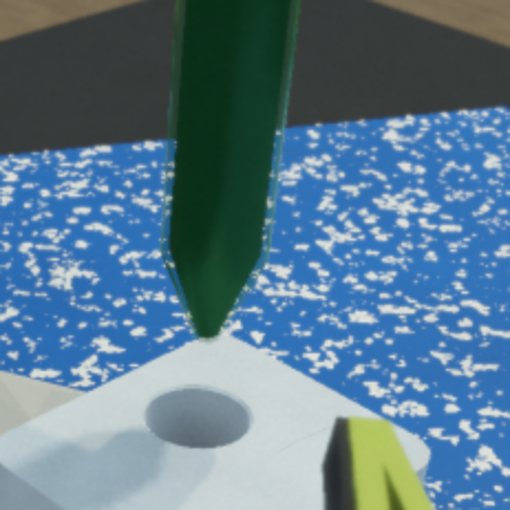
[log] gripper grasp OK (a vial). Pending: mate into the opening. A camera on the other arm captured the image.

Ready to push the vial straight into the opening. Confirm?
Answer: Yes. It's lined up and straight, so guide it straight in.
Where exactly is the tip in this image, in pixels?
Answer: (206, 336)
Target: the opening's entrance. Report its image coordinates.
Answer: (197, 415)
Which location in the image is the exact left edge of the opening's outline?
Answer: (144, 411)
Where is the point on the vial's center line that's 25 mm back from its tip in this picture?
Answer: (217, 218)
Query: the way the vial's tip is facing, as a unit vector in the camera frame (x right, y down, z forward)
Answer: [-0.01, 0.78, 0.62]
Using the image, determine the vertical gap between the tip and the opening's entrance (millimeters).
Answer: 18.7
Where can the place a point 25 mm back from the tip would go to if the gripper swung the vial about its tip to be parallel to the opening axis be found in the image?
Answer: (217, 218)
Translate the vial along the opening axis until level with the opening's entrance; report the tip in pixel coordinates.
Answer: (199, 415)
